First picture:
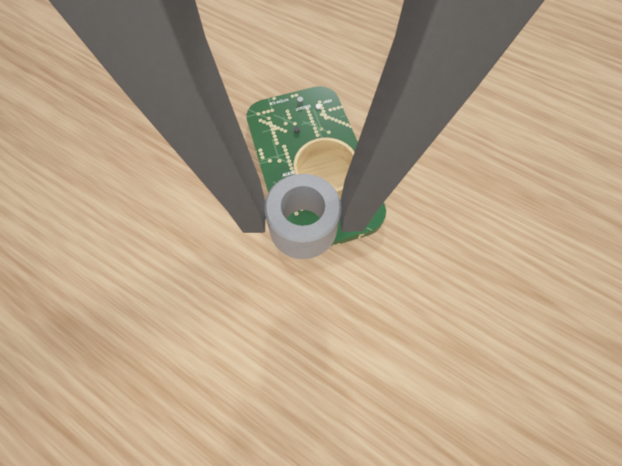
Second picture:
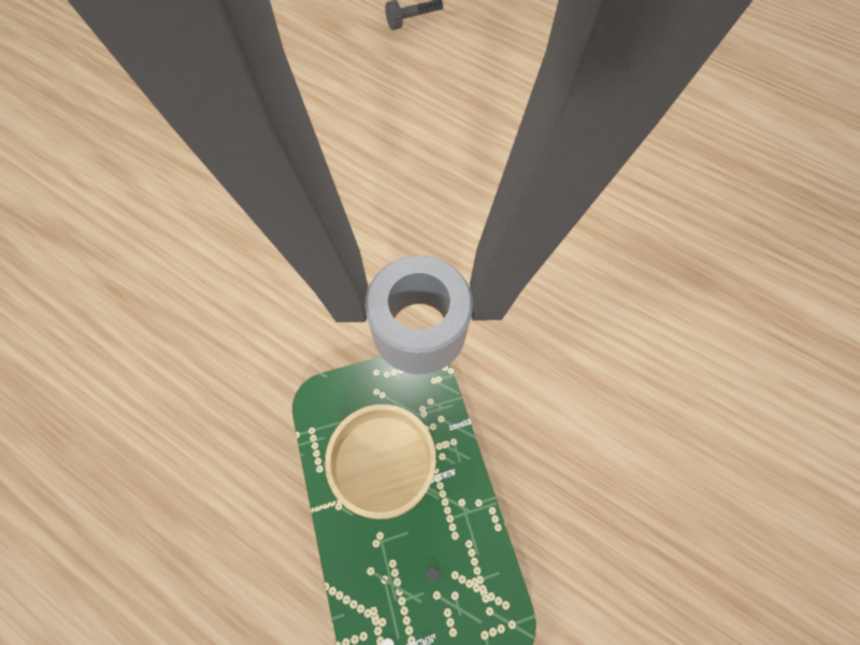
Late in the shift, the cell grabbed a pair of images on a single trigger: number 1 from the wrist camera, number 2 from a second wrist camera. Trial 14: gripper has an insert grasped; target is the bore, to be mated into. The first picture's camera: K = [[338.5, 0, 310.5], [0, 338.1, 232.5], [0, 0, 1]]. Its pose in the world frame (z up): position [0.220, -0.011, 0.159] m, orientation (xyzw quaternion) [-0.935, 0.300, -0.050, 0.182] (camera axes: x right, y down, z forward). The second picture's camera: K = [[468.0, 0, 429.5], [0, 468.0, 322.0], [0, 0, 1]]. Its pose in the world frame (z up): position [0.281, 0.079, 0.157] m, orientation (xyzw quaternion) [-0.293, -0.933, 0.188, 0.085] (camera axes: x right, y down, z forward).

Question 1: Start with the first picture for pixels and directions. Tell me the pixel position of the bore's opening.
[326, 164]
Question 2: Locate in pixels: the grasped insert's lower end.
[303, 227]
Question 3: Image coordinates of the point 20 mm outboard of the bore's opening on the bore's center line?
[327, 138]
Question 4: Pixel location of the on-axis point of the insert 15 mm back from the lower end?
[303, 211]
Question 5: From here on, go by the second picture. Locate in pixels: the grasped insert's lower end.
[419, 329]
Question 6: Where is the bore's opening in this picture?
[380, 458]
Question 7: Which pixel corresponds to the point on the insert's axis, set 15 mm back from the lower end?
[419, 308]
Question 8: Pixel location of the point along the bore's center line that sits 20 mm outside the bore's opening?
[376, 447]
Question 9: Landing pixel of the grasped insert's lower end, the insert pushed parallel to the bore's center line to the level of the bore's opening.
[418, 339]
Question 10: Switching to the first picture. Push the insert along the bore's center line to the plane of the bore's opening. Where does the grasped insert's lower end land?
[303, 234]
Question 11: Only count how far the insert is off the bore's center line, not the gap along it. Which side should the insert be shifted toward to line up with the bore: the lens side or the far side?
the far side
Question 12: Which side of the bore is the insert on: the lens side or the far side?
the lens side
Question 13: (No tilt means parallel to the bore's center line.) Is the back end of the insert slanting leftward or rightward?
It slants rightward.
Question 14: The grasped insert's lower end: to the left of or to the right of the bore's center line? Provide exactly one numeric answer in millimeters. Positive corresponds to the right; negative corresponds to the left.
-10.5
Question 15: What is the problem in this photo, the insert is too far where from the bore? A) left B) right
A
